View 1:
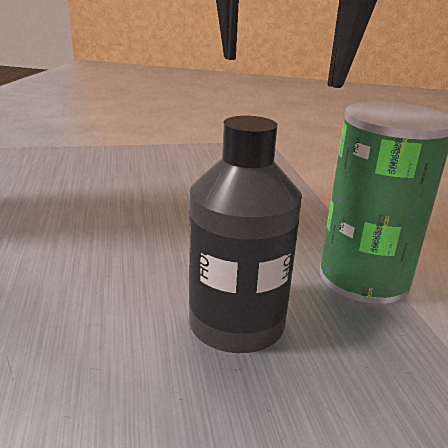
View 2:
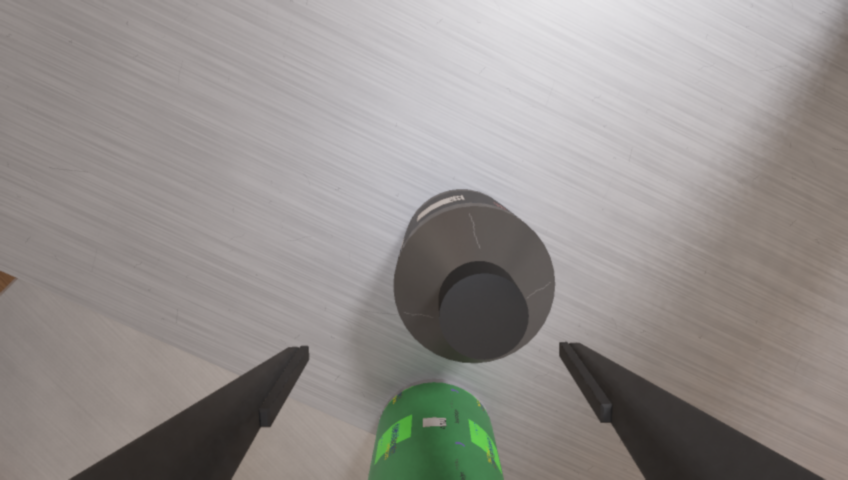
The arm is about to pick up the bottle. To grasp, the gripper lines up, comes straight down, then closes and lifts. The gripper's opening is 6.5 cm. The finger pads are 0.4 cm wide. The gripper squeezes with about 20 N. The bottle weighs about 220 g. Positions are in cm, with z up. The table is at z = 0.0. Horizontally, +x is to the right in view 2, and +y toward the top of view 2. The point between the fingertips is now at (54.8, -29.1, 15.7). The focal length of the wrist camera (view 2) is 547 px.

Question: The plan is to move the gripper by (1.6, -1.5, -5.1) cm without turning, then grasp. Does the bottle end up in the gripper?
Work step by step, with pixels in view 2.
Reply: Open fingertips: (387, 341) and (570, 338)
Their height above the table: 10.7 cm
Way in: clear.
The fingers overlap it by 2.2 cm from their tips.
They meet a corner or a slope.
That's too steep for friction to hold.
Answer: No

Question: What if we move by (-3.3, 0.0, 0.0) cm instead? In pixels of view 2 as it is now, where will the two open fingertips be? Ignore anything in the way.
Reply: (185, 351) and (433, 348)

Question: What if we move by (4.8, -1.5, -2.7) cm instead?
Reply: (481, 366) and (690, 363)
